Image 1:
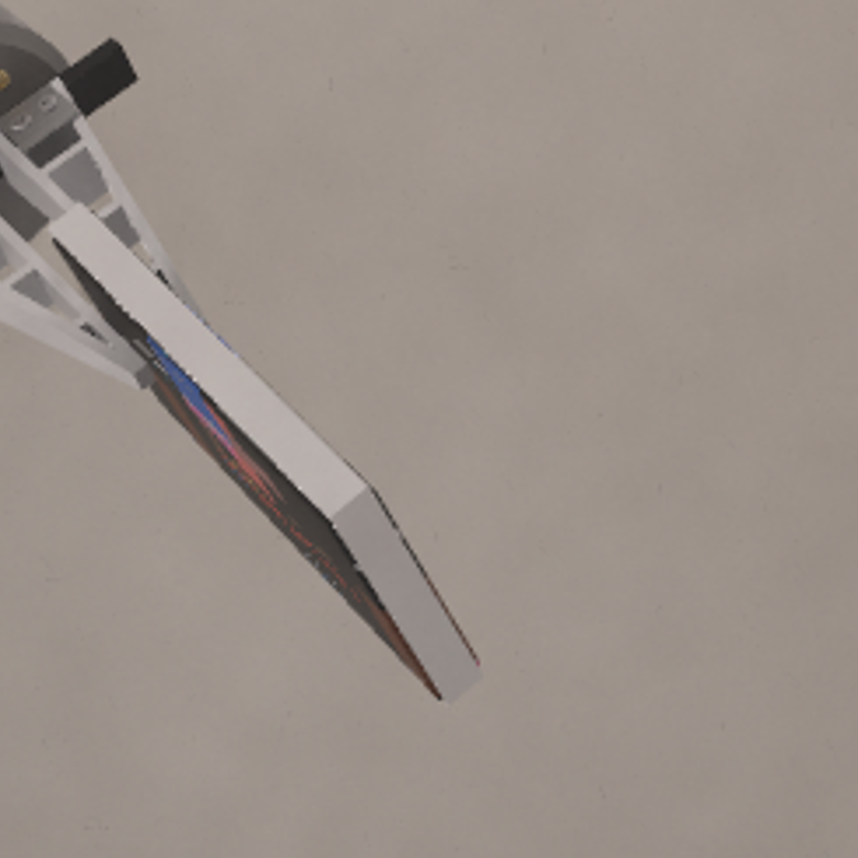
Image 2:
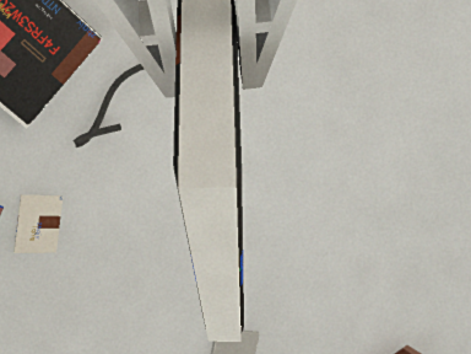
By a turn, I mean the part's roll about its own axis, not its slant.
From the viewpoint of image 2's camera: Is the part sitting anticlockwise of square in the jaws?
no
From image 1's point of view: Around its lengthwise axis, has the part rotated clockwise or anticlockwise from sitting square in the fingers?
anticlockwise
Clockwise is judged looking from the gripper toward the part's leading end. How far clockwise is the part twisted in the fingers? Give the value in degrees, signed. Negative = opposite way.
5
